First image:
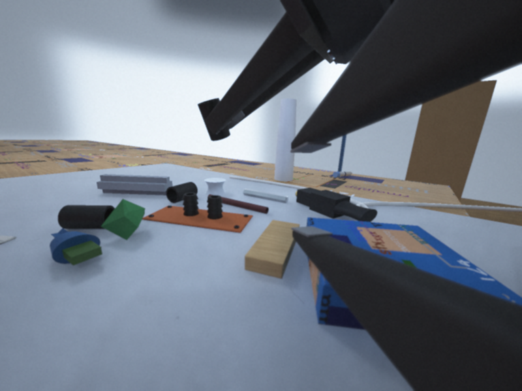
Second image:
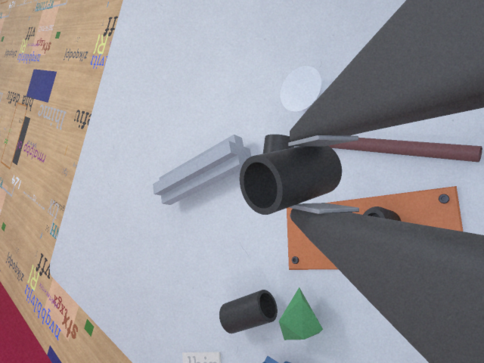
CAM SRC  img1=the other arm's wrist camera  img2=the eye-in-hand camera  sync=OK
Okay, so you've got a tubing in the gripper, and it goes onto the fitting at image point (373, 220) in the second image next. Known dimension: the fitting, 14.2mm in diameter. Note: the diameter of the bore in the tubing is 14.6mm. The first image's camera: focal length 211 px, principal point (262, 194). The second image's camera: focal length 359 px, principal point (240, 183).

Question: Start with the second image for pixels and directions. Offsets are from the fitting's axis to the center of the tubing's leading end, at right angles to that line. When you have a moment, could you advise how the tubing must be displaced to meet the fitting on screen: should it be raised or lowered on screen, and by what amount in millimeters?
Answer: Lowered, 13.3 mm
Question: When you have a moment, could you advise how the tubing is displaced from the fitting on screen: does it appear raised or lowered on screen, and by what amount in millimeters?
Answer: Raised, 13.3 mm
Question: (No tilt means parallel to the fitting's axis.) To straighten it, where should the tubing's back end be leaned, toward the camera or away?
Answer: It should be leaned toward the camera.
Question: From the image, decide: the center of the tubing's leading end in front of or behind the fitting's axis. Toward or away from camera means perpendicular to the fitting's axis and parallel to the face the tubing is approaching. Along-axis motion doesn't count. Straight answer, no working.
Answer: behind
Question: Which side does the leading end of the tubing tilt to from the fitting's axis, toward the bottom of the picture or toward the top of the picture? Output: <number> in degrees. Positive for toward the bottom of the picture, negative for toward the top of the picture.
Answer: -22
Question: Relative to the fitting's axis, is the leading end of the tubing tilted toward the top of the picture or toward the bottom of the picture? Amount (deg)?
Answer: up, 22°
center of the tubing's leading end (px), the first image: (220, 137)
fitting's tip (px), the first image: (214, 196)
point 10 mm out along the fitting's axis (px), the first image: (214, 185)
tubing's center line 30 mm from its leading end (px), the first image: (208, 102)
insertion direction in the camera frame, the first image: [-0.04, 0.96, 0.27]
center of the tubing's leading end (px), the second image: (320, 168)
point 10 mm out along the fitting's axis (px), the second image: (364, 218)
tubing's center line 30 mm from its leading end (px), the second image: (262, 184)
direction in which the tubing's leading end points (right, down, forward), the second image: [0.74, -0.19, 0.64]
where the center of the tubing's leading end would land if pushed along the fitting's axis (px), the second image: (371, 190)
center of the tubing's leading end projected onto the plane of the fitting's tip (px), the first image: (221, 192)
